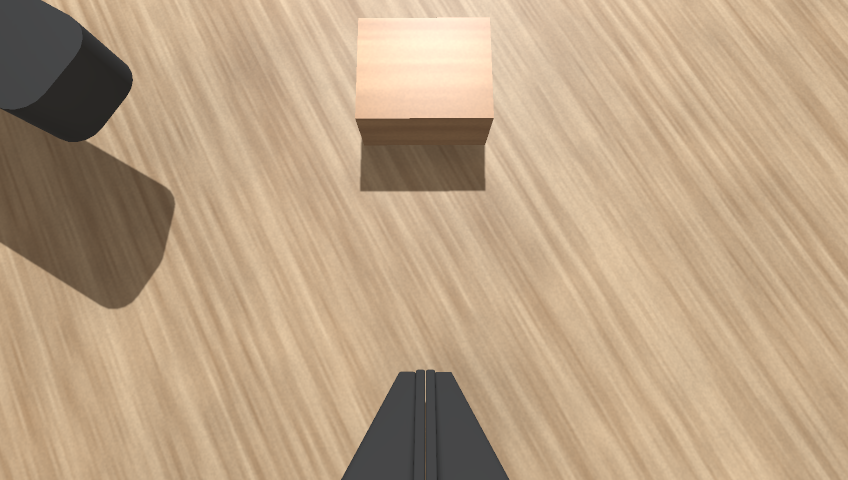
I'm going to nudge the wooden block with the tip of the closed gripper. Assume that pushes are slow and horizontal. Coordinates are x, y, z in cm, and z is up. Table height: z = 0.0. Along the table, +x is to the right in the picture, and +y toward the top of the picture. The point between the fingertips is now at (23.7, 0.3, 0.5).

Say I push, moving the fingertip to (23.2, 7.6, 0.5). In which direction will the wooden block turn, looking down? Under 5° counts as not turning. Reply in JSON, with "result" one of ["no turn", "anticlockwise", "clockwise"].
{"result": "clockwise"}

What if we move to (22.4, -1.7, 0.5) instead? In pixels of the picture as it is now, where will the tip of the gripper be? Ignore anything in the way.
(369, 479)

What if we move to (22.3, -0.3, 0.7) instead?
(365, 417)
